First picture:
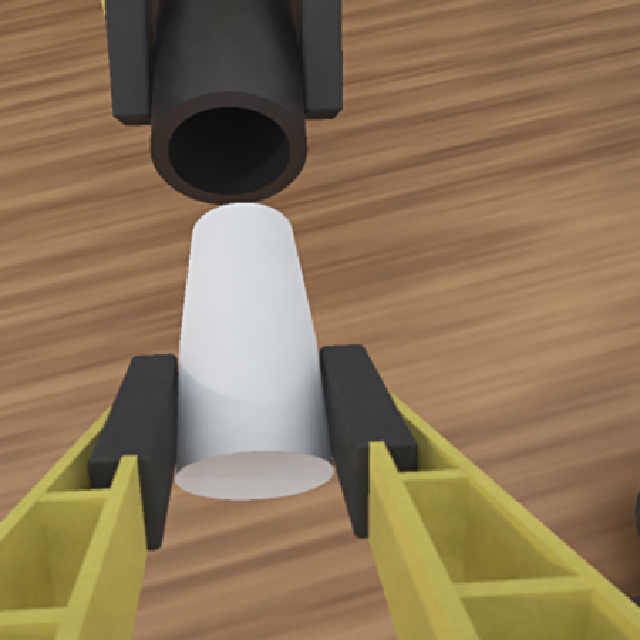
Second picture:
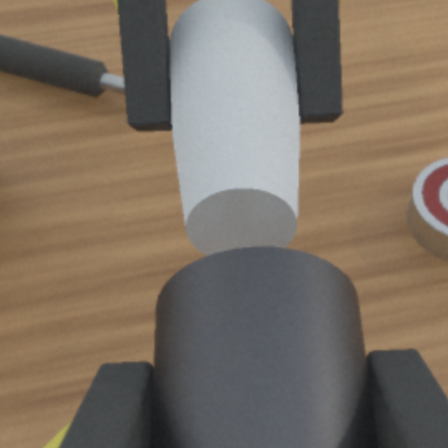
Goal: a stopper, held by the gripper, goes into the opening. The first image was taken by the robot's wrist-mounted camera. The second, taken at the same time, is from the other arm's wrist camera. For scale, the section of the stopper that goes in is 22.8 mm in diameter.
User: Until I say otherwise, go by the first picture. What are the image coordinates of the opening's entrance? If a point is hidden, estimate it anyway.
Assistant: (229, 154)
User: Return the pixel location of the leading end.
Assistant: (242, 235)
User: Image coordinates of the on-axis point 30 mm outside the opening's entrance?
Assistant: (232, 285)
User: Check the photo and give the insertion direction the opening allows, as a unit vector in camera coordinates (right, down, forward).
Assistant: [-0.04, -0.89, 0.46]
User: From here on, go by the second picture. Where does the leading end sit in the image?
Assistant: (241, 227)
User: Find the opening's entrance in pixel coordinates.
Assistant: (257, 312)
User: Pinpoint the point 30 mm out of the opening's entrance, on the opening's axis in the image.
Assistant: (251, 168)
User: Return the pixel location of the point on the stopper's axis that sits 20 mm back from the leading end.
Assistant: (237, 141)
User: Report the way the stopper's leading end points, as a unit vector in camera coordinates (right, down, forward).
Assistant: [0.07, 0.84, -0.54]
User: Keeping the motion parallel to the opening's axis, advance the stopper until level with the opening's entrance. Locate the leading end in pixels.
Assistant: (245, 319)
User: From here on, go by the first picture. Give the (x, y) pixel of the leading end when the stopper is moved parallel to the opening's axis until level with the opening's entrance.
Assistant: (240, 160)
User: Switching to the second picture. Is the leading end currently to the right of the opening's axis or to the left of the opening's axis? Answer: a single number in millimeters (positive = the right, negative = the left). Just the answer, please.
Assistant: -2.0
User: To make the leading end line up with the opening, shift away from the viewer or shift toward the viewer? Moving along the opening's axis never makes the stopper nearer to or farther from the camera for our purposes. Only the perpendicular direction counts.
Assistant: Toward
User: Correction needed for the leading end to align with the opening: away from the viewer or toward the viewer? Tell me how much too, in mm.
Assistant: 1.7 mm toward
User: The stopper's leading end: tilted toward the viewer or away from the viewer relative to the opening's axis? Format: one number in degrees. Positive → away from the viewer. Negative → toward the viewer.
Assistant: 0
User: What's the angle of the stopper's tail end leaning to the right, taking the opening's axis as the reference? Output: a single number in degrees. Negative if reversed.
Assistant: -1
